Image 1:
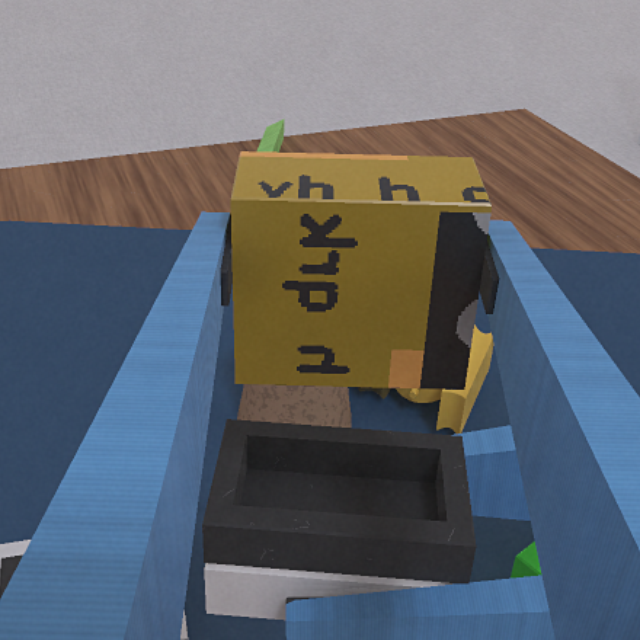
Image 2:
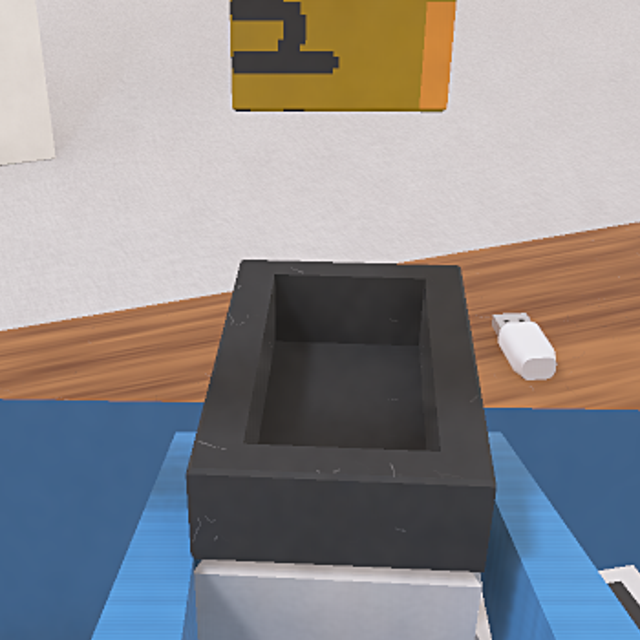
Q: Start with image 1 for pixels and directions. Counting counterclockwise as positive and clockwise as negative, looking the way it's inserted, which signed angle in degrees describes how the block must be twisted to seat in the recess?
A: -3.5°

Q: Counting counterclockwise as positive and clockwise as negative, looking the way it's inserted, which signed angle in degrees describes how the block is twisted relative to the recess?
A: 3.5°

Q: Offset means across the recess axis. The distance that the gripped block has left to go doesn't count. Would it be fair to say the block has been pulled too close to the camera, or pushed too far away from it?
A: pulled
